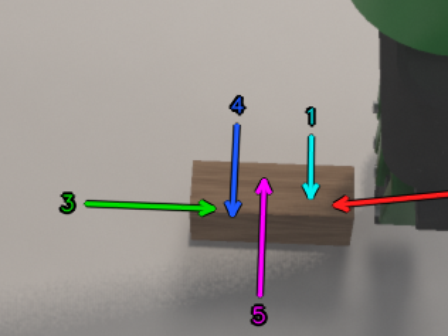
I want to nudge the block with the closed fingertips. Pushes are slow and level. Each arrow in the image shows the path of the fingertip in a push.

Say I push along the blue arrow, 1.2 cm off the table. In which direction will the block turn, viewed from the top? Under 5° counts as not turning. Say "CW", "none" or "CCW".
CCW
